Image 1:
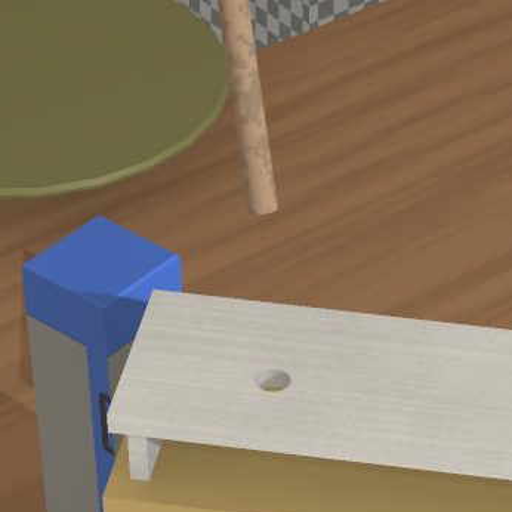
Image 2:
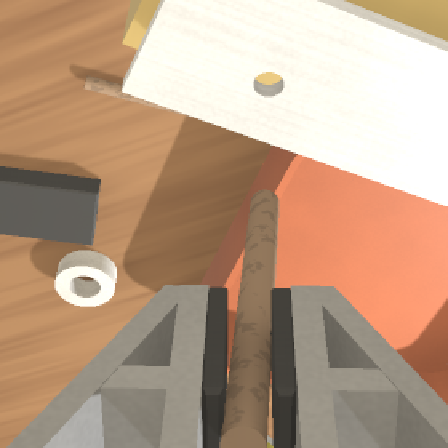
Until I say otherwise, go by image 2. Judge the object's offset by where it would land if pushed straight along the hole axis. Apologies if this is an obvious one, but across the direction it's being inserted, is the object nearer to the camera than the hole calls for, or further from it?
nearer
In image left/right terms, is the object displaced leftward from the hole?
Yes
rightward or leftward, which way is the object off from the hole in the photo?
leftward
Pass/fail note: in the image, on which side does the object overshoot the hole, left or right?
Left
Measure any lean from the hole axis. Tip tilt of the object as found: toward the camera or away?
As found, the tip is tilted 20.9° away from the camera.
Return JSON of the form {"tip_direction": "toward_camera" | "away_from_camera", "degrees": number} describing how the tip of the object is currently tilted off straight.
{"tip_direction": "away_from_camera", "degrees": 20.9}
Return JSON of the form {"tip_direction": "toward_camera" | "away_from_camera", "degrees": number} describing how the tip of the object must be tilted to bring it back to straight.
{"tip_direction": "toward_camera", "degrees": 20.9}
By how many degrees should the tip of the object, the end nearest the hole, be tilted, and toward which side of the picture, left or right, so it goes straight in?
2.2° to the left
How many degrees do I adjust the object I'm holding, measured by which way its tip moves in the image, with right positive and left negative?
-2.2°
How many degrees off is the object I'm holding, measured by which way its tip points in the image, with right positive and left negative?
2.2°
